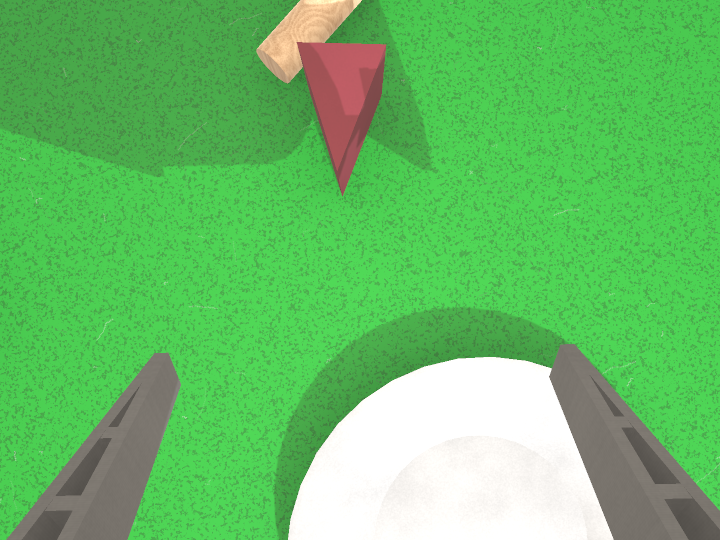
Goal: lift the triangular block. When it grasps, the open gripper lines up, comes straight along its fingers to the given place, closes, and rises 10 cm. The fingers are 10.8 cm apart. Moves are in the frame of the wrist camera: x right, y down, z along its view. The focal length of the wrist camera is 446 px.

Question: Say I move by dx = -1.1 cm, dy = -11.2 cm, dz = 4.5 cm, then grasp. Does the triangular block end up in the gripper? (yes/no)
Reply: yes

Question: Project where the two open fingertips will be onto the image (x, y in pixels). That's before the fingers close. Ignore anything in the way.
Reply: (194, 52) and (474, 45)

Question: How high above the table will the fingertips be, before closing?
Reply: 3.2 cm
